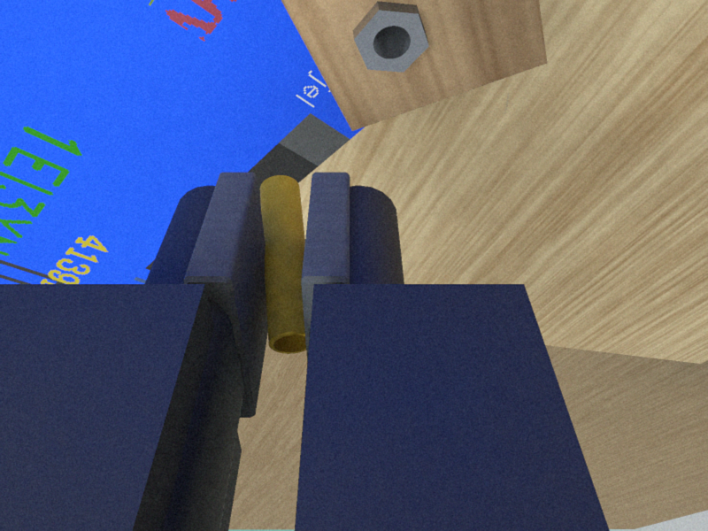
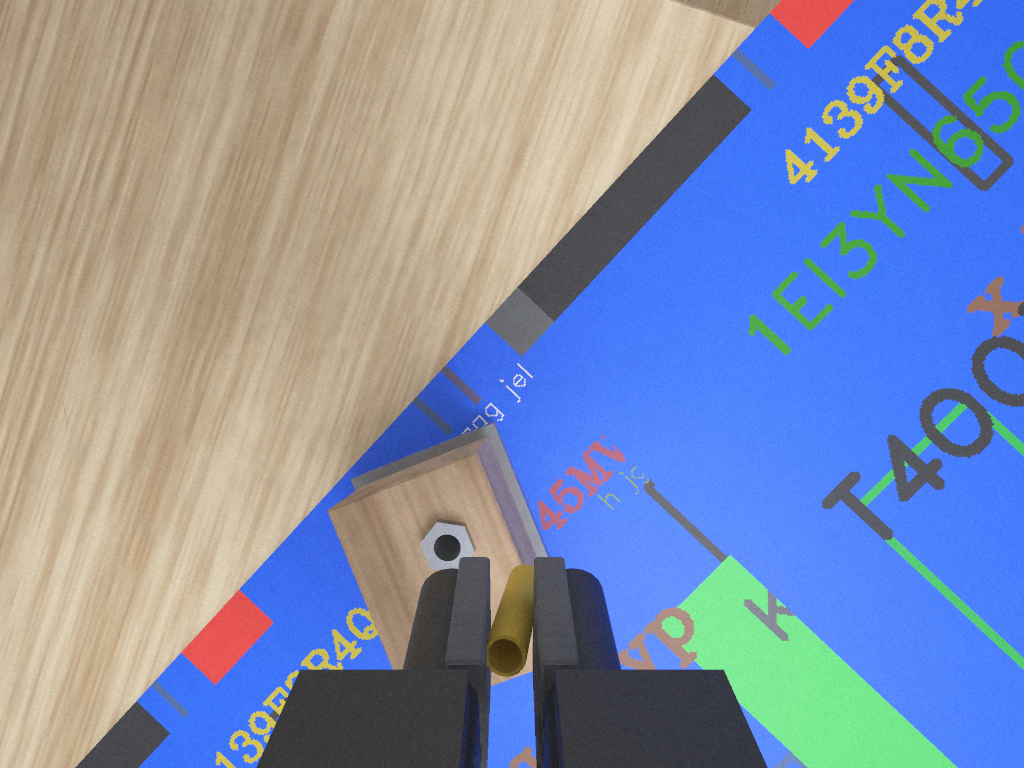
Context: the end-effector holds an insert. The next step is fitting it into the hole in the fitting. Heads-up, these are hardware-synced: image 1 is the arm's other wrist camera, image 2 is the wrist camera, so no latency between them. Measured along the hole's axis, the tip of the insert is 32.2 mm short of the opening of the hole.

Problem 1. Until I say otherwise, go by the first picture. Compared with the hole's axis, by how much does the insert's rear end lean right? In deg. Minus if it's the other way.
4
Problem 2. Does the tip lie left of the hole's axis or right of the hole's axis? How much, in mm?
22.2 mm left
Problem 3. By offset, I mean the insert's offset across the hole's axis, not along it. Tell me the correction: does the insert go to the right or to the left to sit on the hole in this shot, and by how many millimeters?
To the right, 22.2 millimeters
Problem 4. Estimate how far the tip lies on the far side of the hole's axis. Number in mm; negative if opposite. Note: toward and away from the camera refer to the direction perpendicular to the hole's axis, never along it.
4.0
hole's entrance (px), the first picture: (391, 42)
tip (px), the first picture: (279, 189)
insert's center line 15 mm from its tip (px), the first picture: (285, 261)
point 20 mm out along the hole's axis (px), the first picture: (403, 112)
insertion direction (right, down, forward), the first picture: [-0.06, -0.83, 0.55]
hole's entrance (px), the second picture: (447, 547)
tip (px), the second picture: (525, 580)
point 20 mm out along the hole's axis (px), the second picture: (431, 577)
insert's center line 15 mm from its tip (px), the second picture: (516, 613)
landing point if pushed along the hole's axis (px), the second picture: (529, 531)
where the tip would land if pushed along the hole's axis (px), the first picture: (281, 68)
